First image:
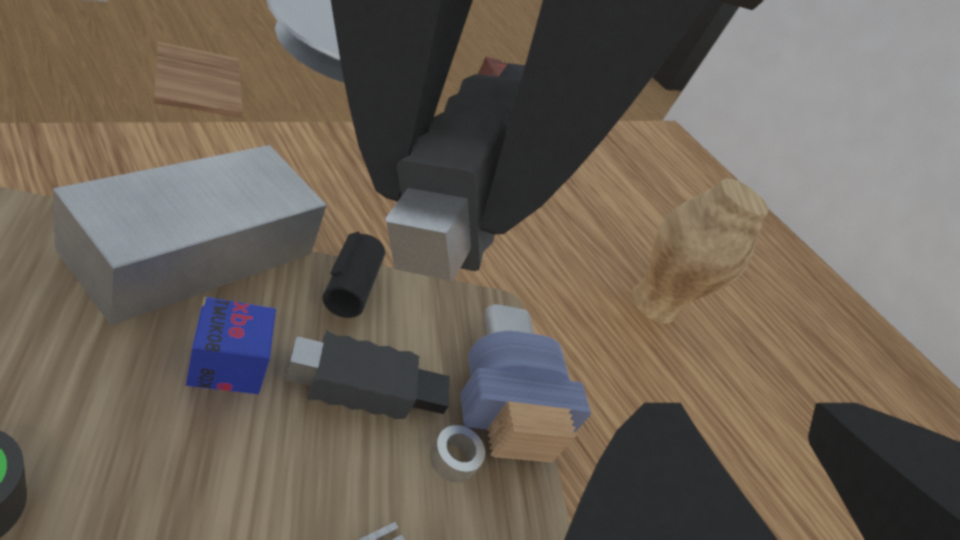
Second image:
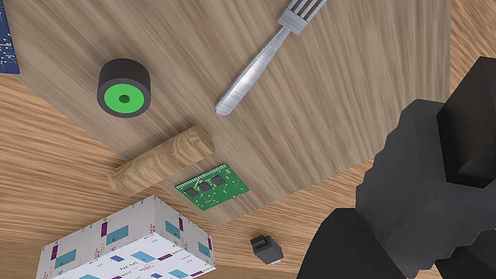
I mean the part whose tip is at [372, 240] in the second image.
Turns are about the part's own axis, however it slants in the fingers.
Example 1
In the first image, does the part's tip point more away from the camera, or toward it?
Toward
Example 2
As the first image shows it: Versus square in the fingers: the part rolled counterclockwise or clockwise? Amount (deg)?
Counterclockwise, 12 degrees
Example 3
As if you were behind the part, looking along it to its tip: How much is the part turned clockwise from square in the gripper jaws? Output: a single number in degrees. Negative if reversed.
12
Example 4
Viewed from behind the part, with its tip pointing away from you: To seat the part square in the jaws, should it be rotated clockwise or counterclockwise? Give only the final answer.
Counterclockwise
